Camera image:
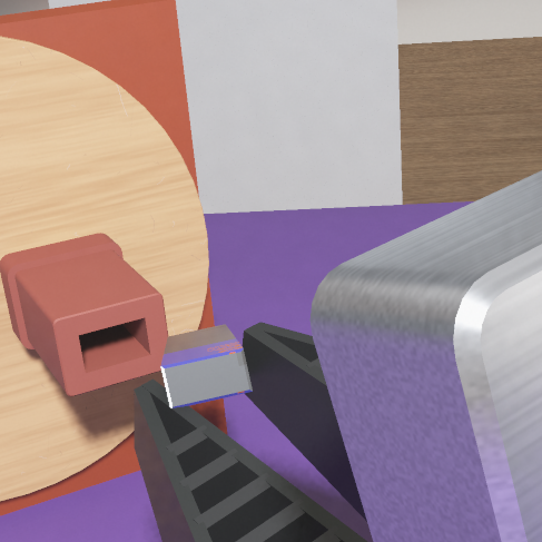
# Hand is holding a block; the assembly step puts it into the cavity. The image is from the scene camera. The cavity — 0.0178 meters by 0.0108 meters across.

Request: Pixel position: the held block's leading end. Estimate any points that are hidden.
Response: (200, 345)
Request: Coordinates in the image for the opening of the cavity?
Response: (115, 345)
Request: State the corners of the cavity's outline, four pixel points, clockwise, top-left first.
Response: (78, 335), (144, 317), (150, 354), (85, 373)
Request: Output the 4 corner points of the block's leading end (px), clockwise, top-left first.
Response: (170, 338), (223, 326), (229, 352), (176, 364)
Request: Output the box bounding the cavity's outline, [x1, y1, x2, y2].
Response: [78, 317, 150, 373]
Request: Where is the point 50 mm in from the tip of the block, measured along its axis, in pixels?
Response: (203, 362)
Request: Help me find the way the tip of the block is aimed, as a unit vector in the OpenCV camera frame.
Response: [-0.13, -0.09, 0.99]
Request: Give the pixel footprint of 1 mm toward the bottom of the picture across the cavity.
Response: 3.5
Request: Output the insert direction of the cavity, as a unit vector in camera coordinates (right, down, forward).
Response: [-0.48, -0.38, 0.79]
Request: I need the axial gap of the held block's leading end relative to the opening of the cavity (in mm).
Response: 13 mm
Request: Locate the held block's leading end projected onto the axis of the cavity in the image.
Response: (131, 364)
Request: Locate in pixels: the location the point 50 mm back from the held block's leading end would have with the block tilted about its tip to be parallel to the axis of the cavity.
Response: (288, 429)
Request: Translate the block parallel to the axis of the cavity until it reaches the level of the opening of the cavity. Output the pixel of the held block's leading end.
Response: (181, 327)
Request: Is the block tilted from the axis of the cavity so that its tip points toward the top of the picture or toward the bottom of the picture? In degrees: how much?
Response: down, 20°
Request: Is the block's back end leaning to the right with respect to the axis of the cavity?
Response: no
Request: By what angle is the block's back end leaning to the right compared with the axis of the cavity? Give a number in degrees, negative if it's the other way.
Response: -19
